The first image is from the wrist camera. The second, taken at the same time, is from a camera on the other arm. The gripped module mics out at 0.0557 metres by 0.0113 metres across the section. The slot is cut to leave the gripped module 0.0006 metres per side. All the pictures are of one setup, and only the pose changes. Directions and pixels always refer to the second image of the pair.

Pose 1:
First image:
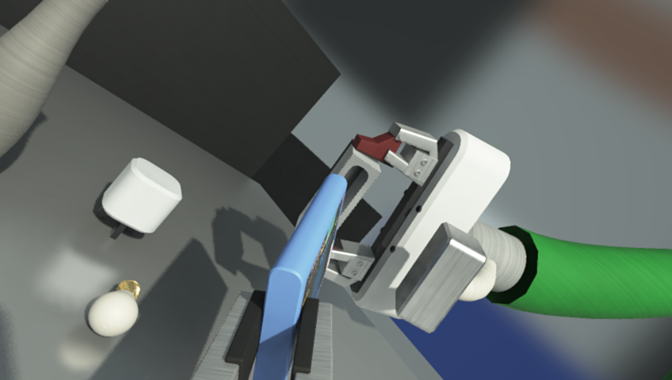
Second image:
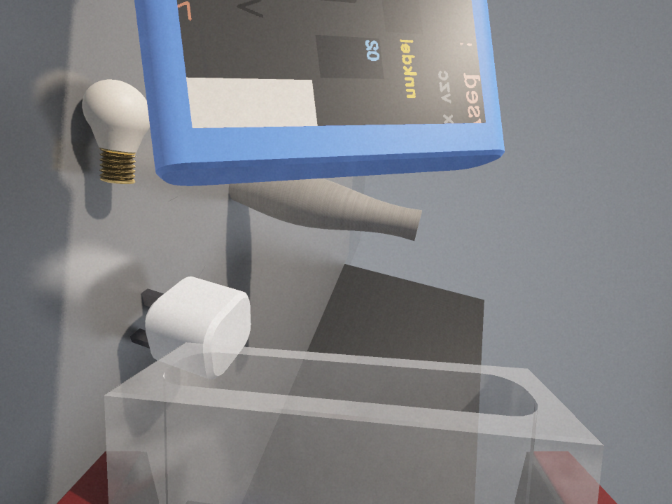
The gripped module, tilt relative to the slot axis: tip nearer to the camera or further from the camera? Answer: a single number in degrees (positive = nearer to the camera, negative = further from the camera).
+5
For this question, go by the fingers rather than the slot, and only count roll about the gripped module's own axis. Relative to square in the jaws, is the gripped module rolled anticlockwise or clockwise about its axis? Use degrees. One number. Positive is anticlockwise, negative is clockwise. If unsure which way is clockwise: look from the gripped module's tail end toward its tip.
-3
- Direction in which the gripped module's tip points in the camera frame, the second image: [0.12, 0.99, 0.01]
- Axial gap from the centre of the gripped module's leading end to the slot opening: 33.1 mm

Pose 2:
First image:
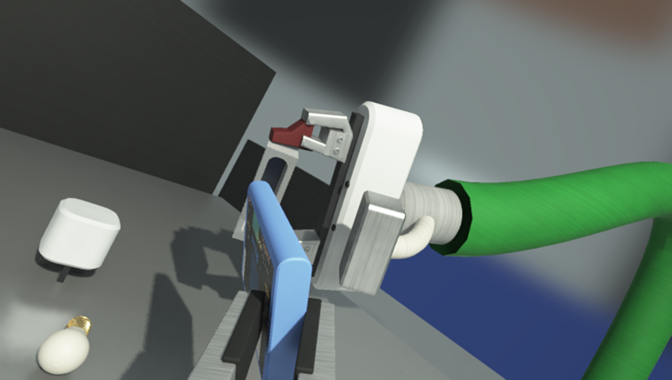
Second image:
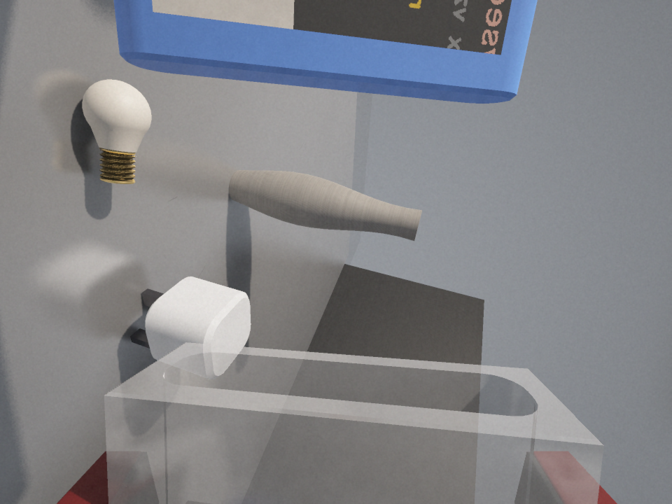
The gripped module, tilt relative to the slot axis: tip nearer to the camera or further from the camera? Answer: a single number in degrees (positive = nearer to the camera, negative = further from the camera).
-12
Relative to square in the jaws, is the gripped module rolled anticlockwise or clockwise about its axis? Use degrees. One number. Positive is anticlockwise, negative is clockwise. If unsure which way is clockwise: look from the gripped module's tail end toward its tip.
0
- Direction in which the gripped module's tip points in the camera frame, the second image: [-0.07, 0.95, 0.31]
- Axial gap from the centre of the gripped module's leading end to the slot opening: 44.8 mm

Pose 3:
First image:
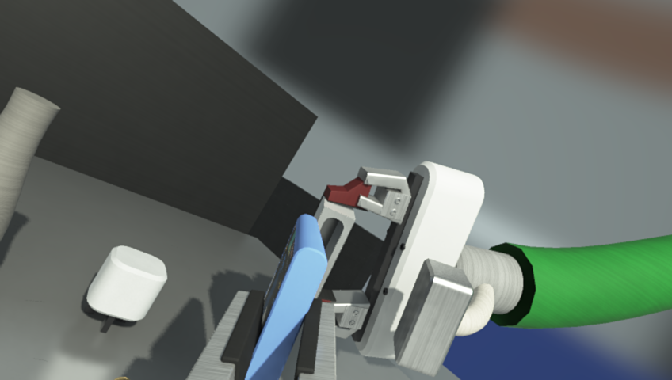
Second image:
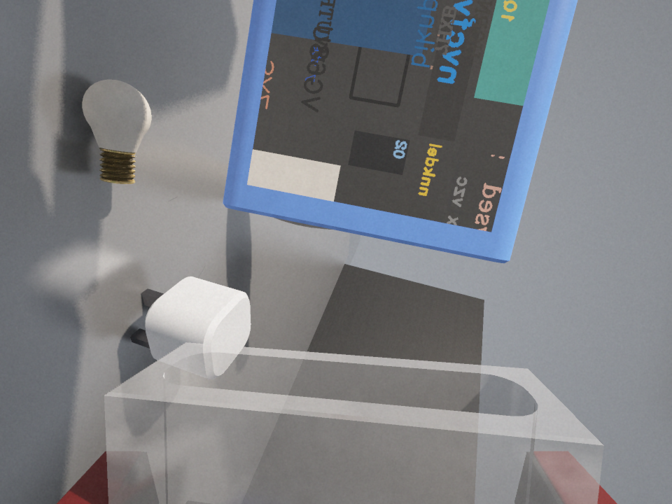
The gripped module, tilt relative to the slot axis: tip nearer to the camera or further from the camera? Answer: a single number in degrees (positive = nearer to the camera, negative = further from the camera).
-1
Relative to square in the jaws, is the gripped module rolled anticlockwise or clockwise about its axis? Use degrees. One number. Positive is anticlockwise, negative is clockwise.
-15
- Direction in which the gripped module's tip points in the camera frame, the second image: [-0.19, 0.97, 0.12]
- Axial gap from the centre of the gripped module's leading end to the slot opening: 22.4 mm

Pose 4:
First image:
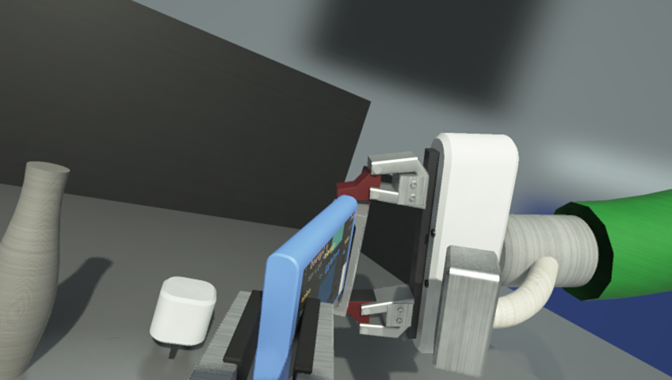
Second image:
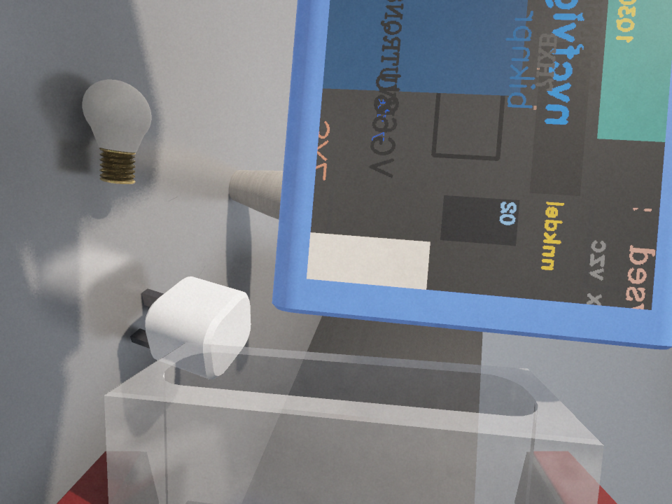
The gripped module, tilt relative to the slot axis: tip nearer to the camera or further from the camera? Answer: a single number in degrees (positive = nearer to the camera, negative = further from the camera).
+6
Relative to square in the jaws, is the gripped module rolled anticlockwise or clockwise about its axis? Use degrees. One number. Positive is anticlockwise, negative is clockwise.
-1
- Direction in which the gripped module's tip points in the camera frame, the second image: [-0.08, 1.00, 0.00]
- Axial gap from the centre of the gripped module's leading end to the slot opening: 10.4 mm

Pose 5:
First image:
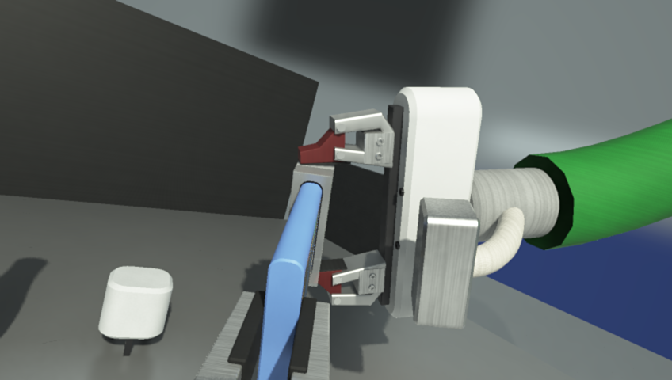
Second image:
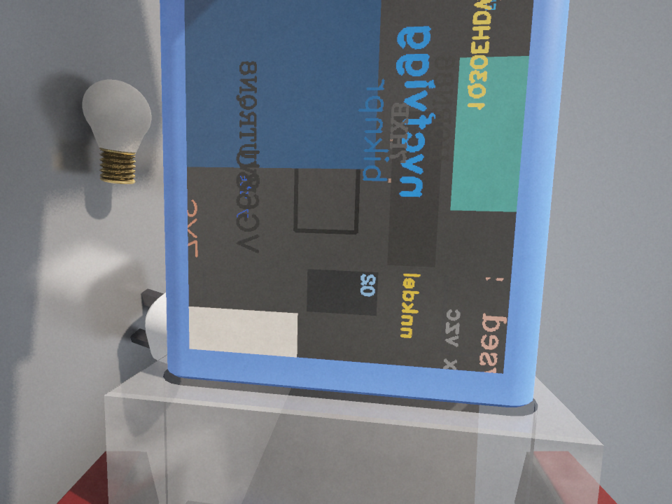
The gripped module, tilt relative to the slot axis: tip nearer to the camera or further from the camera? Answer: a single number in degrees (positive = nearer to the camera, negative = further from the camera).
0
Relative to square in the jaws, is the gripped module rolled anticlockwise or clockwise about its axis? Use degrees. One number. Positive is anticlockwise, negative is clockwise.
0
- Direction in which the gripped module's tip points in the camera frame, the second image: [-0.03, 0.99, 0.10]
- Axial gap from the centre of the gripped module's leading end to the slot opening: 0.4 mm
